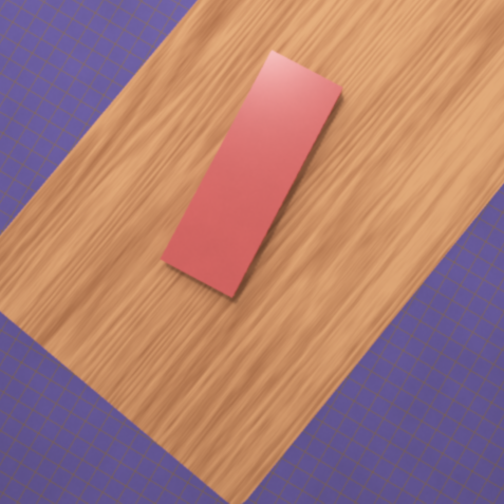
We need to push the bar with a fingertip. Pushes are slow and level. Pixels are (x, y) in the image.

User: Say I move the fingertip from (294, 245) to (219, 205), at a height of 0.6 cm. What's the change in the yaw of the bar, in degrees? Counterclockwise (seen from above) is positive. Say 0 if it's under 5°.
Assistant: -30
